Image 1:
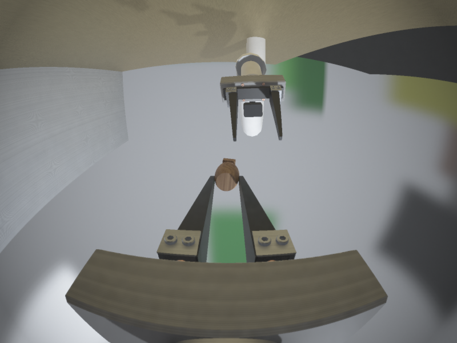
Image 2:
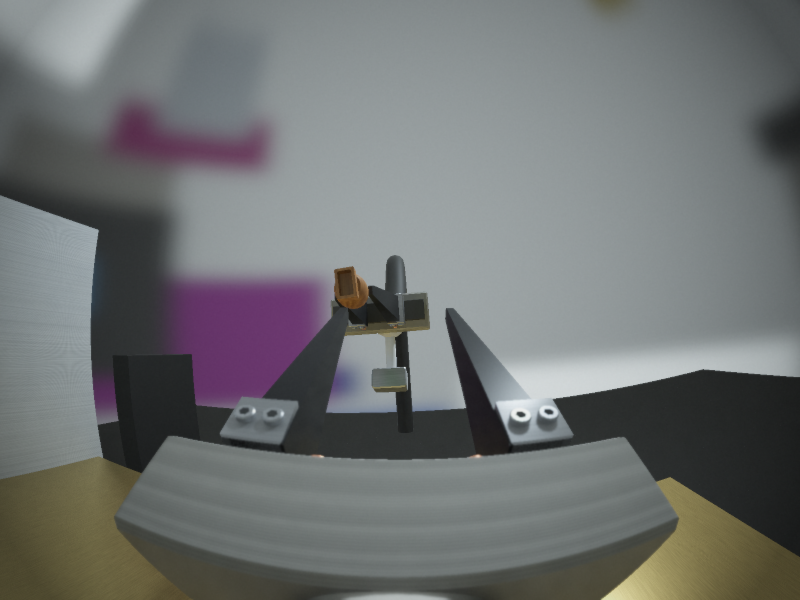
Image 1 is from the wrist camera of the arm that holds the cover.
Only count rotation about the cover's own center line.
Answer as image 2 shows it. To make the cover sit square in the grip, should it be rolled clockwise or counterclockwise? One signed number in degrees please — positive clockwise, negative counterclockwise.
+5
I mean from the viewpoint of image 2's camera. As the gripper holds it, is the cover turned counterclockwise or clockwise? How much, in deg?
counterclockwise, 5°
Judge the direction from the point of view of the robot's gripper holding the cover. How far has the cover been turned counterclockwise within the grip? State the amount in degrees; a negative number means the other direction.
-5
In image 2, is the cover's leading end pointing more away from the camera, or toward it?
toward
